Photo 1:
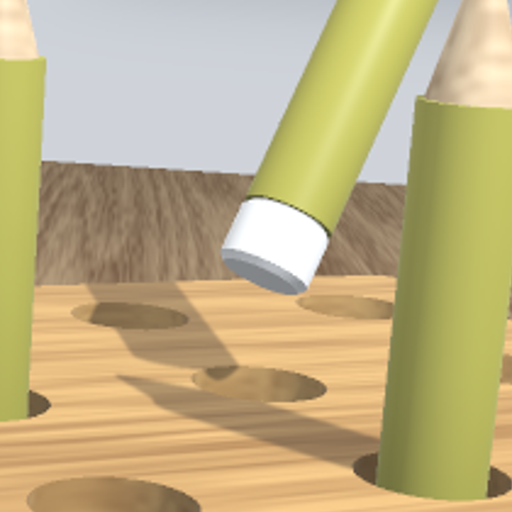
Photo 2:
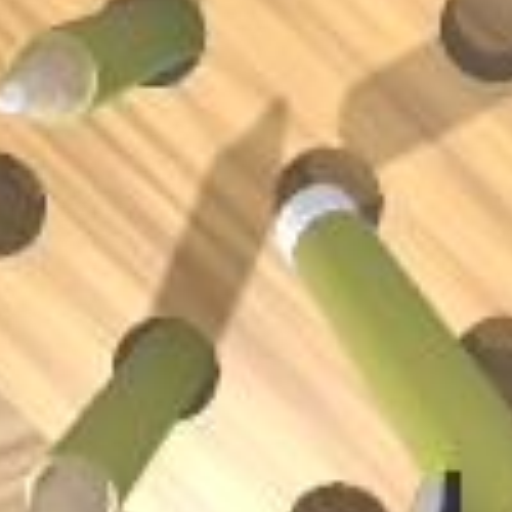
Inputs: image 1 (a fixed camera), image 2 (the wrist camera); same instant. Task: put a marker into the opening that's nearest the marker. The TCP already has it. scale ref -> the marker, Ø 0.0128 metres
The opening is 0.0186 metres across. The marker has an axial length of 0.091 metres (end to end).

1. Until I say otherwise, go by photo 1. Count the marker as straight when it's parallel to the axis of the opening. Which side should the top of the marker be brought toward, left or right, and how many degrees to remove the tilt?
Left, 19°

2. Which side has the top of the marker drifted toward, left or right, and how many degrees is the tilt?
Right, 19°

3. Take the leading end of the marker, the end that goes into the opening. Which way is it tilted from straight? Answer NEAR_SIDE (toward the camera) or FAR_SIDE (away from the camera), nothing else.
NEAR_SIDE

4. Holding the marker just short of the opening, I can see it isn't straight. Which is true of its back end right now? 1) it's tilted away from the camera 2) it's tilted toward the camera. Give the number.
1

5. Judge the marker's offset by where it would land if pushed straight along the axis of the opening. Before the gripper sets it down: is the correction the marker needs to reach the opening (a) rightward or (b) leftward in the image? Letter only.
a

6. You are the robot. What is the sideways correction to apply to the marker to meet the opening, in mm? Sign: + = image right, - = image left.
+1 mm

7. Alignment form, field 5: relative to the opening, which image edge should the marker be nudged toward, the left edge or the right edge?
Right edge
